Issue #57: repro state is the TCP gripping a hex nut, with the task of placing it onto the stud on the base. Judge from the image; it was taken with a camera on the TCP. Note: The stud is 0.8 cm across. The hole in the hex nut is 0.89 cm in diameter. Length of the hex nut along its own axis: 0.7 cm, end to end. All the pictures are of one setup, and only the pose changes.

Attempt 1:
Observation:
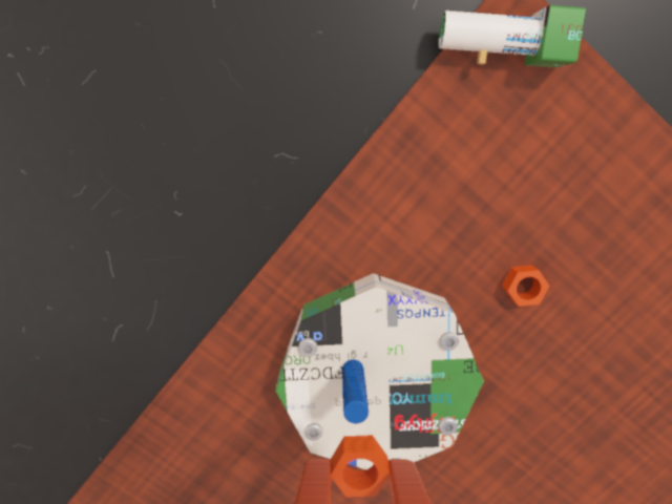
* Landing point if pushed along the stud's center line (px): (356, 413)

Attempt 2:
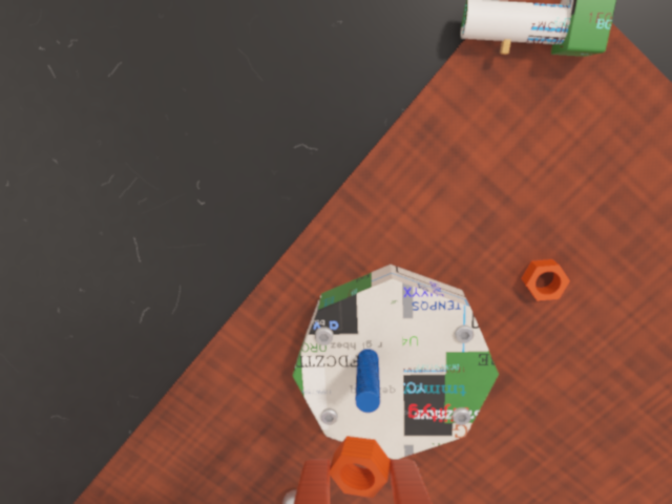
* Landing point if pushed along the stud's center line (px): (363, 400)

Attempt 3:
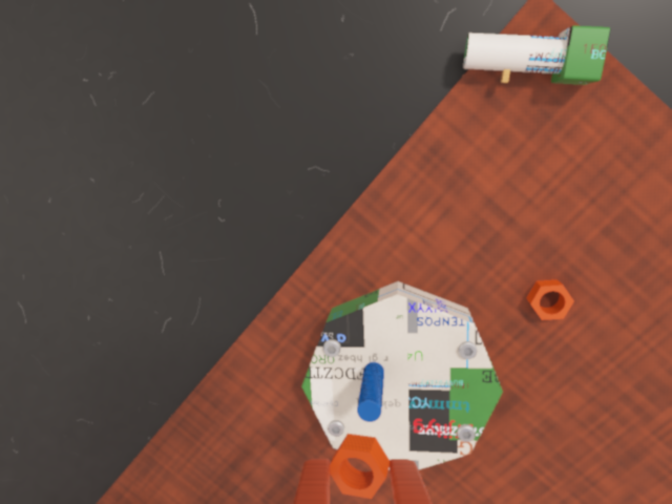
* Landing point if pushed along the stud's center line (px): (369, 398)

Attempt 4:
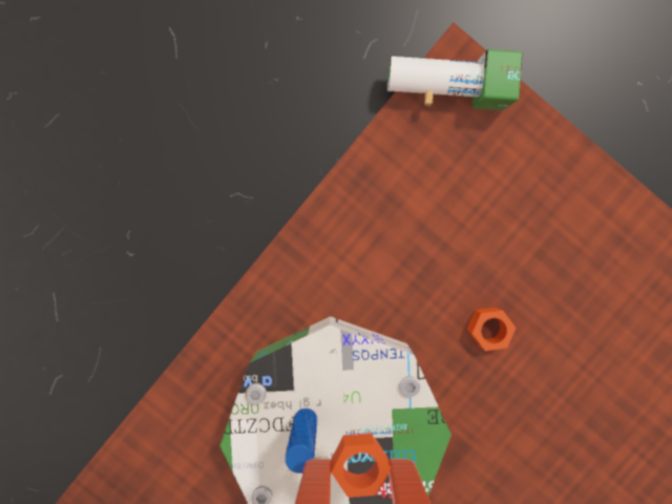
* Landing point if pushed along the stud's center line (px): (358, 454)
